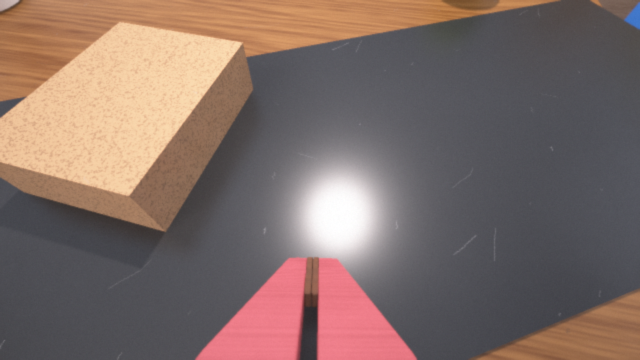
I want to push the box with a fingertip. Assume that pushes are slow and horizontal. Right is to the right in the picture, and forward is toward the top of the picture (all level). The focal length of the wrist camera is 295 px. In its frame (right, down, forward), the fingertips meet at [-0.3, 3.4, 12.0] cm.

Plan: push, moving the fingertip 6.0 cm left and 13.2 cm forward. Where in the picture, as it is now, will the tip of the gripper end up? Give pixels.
[224, 64]

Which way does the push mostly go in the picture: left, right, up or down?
up

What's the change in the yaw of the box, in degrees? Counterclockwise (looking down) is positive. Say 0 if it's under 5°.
26
